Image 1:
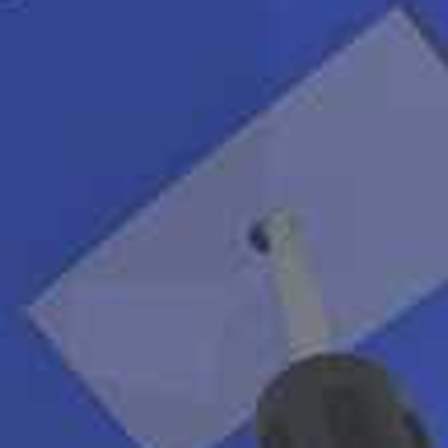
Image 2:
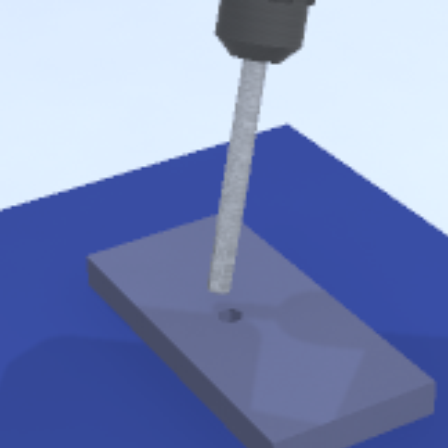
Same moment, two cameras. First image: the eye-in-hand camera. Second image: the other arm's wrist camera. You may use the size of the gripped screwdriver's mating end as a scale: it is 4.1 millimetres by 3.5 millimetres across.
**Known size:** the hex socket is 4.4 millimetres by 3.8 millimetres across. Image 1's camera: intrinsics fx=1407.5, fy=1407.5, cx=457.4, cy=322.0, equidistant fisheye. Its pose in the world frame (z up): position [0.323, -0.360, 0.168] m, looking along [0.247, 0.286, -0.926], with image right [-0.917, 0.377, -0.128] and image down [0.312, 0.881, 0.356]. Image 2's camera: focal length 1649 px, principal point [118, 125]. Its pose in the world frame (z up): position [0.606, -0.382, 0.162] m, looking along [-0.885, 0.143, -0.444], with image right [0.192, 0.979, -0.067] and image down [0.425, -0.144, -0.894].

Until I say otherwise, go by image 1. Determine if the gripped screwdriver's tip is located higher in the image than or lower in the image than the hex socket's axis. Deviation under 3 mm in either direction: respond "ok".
ok
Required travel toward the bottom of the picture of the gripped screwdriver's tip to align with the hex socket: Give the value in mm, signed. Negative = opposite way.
2
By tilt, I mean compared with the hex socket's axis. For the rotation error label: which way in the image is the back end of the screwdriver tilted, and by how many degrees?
Right, 19.5°
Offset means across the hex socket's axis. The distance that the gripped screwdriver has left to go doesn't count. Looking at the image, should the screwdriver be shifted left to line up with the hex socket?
Yes
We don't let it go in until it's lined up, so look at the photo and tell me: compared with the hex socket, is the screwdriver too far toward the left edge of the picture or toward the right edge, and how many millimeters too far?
Toward the right edge, 3 mm
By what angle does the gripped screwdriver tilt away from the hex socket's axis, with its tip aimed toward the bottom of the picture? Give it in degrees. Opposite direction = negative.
-8.5
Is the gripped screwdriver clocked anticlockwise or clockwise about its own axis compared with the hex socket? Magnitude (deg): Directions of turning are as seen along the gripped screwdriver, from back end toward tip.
Can't tell exactly from this view: somewhere between 15.0° clockwise and 15.0° anticlockwise. I'd look again from closer, or from another side.
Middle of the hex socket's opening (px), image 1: [265, 236]
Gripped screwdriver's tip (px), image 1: [282, 225]
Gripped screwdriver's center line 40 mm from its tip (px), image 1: [327, 408]
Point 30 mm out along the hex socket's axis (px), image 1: [189, 325]
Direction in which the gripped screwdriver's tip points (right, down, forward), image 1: [-0.21, -0.48, 0.85]
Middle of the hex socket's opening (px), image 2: [230, 315]
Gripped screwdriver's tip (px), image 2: [218, 291]
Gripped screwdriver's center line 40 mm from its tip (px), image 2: [256, 52]
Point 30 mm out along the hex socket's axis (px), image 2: [223, 153]
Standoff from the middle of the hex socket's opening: 3 mm
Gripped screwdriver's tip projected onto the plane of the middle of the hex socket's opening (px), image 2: [218, 305]
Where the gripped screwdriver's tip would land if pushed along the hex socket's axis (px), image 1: [288, 218]
